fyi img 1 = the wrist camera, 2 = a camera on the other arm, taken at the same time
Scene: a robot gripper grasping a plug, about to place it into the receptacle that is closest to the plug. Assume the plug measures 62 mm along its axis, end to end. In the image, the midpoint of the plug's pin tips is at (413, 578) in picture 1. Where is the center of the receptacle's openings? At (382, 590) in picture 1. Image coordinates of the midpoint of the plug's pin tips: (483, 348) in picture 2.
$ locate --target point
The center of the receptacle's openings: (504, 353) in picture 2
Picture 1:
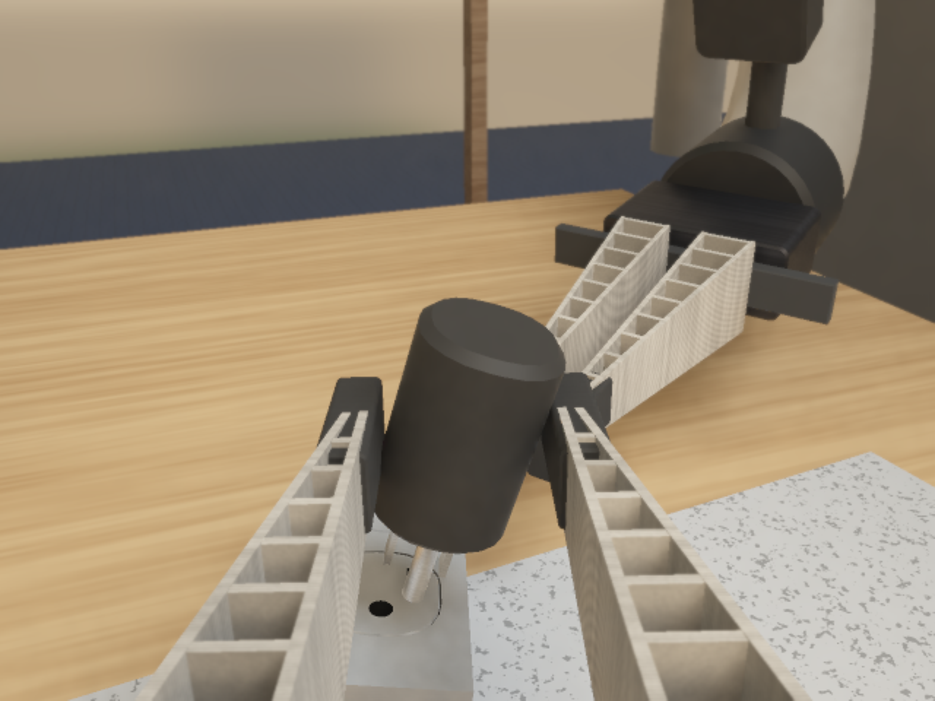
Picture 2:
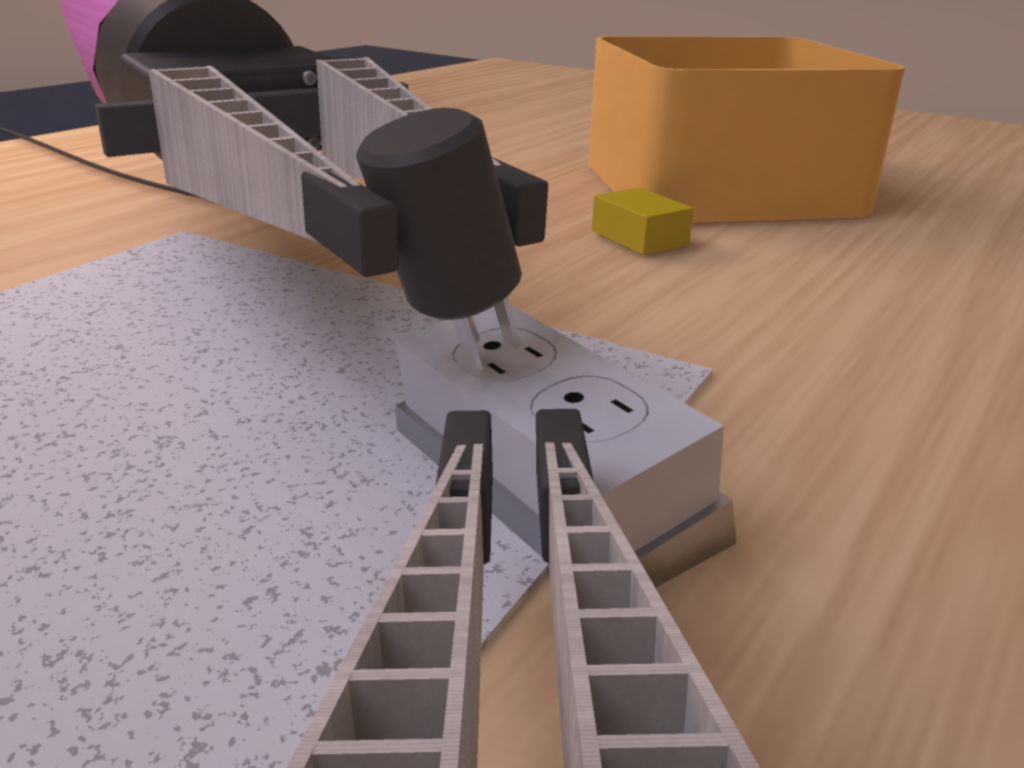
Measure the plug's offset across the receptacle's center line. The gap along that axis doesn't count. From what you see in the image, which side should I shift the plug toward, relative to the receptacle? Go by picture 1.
The left
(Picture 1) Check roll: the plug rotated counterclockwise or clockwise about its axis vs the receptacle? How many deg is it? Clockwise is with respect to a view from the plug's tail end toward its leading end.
clockwise, 2°
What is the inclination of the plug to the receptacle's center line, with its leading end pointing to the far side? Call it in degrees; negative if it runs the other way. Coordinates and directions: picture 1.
2
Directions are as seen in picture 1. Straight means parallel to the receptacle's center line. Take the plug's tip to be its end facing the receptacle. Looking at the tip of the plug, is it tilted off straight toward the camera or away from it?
Away
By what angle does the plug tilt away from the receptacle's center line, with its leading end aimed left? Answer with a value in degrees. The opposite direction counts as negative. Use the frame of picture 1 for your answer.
10
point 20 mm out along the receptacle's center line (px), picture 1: (389, 515)
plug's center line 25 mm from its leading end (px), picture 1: (443, 486)
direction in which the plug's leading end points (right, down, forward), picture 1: [-0.27, 0.87, 0.41]
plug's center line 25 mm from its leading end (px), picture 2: (459, 269)
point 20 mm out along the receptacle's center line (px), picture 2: (498, 288)
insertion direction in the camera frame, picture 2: [0.07, 0.84, 0.53]
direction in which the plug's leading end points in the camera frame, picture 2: [0.23, 0.79, 0.58]
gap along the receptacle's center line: 4 mm
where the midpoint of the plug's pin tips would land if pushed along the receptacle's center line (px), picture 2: (484, 361)
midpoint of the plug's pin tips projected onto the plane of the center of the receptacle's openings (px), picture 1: (411, 592)
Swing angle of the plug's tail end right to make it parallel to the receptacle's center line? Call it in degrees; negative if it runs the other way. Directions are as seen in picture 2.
9
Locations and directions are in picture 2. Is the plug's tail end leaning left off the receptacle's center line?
yes
